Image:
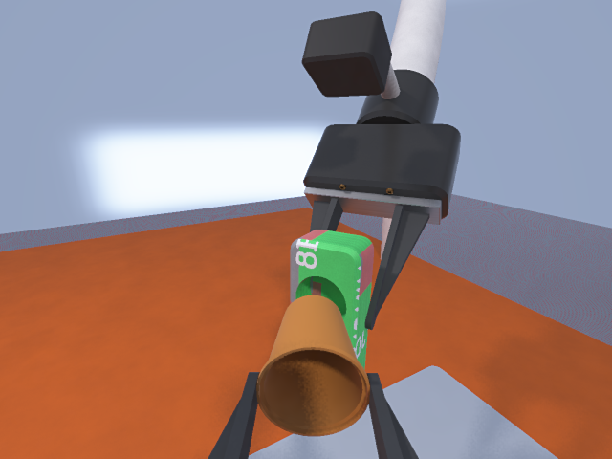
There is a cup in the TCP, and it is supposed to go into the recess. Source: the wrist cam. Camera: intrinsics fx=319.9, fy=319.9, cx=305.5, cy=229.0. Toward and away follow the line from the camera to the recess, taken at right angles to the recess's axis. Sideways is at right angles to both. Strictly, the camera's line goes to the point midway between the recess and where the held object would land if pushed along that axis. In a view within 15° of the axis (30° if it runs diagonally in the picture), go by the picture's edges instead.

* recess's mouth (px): [320, 302]
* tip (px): [312, 320]
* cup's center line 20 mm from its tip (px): [312, 348]
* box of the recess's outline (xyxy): [296, 276, 346, 328]
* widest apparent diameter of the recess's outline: 57 px
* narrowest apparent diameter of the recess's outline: 45 px
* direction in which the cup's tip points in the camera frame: [0.02, -0.32, 0.95]
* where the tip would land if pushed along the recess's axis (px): [331, 300]
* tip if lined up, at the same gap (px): [300, 322]

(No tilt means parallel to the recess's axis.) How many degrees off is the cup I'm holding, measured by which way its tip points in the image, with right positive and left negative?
-23.5°

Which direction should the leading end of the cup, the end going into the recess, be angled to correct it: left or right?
right

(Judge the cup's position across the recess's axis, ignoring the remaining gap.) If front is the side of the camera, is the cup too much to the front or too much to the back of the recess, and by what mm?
Too much to the front, 6.7 mm.
